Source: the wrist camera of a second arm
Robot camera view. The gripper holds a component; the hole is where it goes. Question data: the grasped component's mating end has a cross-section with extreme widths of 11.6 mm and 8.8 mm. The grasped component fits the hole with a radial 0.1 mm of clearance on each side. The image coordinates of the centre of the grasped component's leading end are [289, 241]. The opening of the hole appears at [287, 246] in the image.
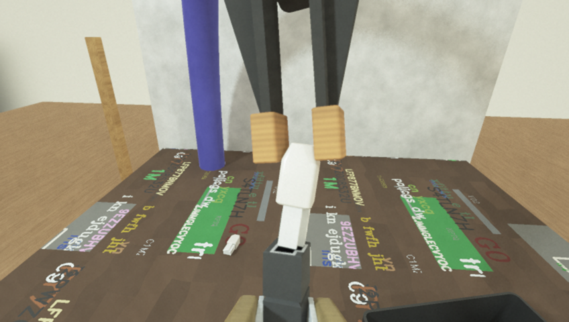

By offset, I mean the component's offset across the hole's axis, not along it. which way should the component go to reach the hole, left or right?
left
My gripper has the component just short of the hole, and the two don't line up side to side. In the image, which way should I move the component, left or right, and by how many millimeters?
Left, 1 mm
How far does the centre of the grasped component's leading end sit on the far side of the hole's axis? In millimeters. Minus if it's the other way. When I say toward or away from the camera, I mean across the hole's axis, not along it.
2
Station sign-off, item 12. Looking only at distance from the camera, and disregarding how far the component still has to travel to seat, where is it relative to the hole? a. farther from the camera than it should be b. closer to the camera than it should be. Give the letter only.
a
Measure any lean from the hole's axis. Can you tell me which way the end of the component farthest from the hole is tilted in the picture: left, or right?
Right
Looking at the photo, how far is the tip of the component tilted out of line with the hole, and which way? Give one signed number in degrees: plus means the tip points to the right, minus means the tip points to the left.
-8°
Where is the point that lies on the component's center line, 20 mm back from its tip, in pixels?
[297, 189]
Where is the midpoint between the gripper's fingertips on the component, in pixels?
[301, 159]
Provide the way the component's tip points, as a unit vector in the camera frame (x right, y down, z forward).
[-0.14, 0.98, 0.11]
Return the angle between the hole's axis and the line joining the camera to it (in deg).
69
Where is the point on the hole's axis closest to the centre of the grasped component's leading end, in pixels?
[287, 243]
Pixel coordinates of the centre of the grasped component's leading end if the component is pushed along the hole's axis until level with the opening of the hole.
[289, 244]
